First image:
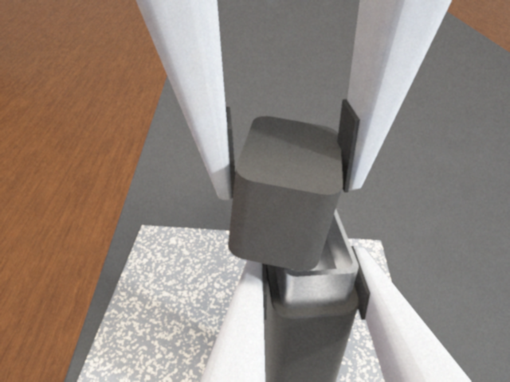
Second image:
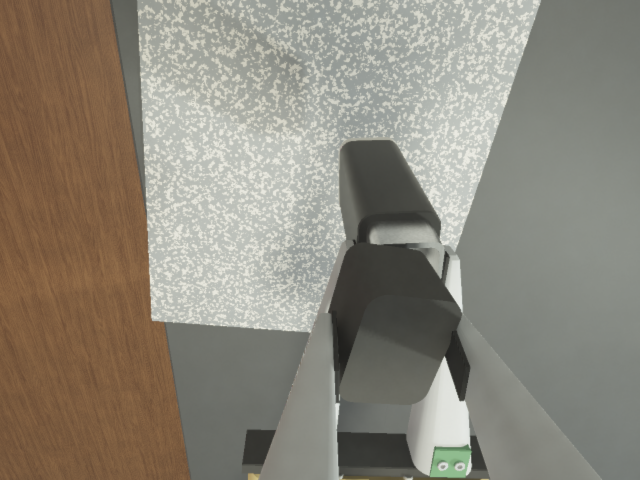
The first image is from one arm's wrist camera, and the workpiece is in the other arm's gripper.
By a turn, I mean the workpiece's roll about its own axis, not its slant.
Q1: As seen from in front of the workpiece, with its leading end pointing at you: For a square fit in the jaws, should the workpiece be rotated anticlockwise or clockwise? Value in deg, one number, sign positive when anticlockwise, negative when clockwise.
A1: -14.4
